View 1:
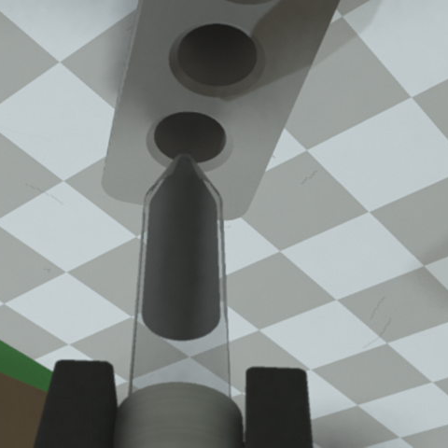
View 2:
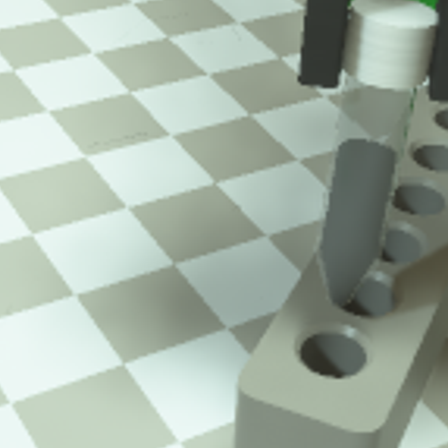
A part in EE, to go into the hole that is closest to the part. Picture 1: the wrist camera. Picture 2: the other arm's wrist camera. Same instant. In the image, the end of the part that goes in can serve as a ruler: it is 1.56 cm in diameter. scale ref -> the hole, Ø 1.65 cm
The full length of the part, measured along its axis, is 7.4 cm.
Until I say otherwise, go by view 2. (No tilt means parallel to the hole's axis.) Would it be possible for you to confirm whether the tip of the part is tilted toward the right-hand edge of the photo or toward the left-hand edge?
It is tilted toward the left-hand edge.

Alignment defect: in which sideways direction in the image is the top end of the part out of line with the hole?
Right

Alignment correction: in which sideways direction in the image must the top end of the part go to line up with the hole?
Left

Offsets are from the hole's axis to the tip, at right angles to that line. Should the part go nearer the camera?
Yes

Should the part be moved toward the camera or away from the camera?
toward the camera

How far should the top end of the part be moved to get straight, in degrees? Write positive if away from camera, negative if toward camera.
-7°

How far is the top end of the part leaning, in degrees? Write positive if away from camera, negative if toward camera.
+7°
